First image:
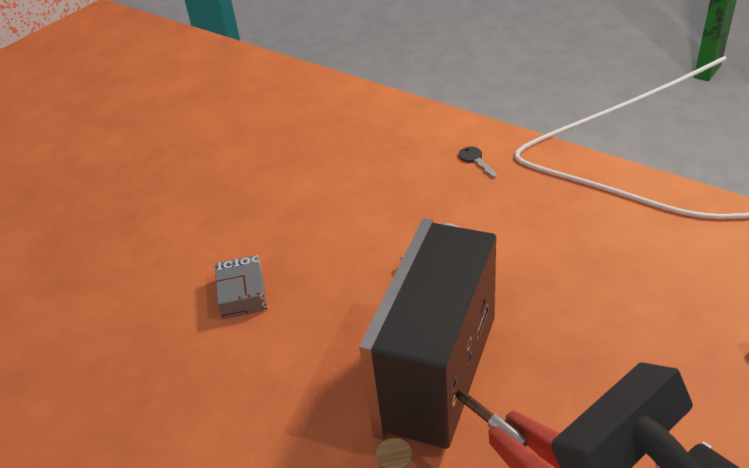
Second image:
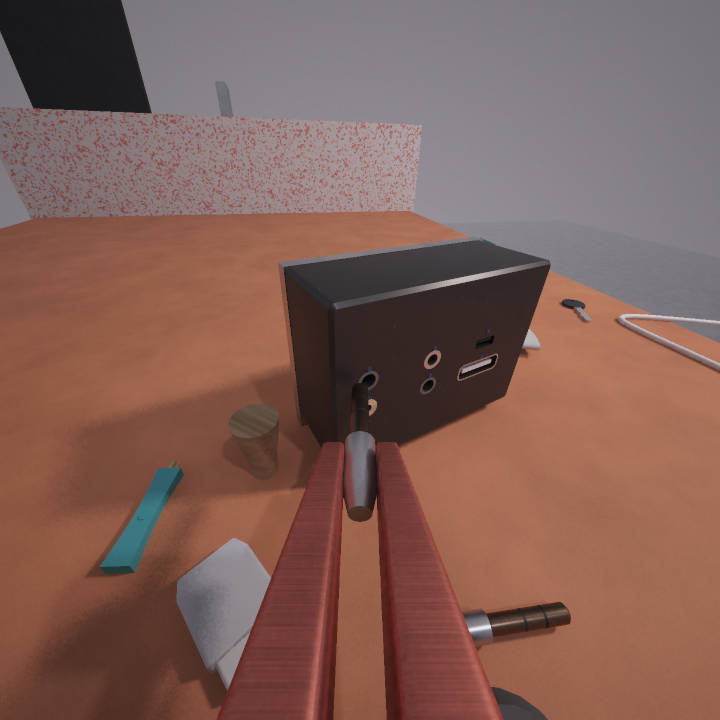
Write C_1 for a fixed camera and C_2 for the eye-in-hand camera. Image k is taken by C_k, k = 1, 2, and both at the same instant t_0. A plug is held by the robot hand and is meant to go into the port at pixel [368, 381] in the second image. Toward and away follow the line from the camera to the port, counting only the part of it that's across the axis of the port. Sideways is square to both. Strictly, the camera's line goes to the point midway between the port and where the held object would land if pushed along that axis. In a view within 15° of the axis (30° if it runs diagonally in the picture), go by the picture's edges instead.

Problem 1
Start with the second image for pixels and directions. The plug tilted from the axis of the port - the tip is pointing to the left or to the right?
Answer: right
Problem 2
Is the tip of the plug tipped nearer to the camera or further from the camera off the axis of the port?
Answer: further
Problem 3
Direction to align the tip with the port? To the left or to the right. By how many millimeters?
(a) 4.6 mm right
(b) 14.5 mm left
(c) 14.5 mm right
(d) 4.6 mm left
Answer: a
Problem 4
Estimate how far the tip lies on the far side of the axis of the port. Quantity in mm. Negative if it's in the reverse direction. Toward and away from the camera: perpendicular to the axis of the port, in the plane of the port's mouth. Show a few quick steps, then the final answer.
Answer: The second image: tip at (359, 388), port at (368, 381)
The first image: tip at (457, 392), port at (454, 384)
Let g be the gap along the axis, d the offset away from the second image's camera, and s the offset to the right in the second image
s ≈ -4.6 mm
In the second image it looks -0.3 mm out along the axis: 0.74 g + 0.67 d + 0.02 s = -0.3
In the first image it looks 3.2 mm out along the axis: 0.98 g + 0.19 d + 0.01 s = 3.2
Solving: g = 4.3 mm, d = -5.1 mm
So: -5.1
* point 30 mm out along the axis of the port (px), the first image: (501, 395)
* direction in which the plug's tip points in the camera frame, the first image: [-0.63, -0.42, 0.66]
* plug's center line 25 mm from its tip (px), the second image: (359, 431)
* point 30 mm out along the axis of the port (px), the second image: (412, 427)
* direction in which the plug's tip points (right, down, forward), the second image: [0.00, -0.49, 0.87]
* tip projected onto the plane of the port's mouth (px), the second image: (354, 382)
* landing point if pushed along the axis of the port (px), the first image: (451, 390)
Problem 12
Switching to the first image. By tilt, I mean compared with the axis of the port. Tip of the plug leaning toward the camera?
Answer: No
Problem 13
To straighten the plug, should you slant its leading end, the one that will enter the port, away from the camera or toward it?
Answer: toward
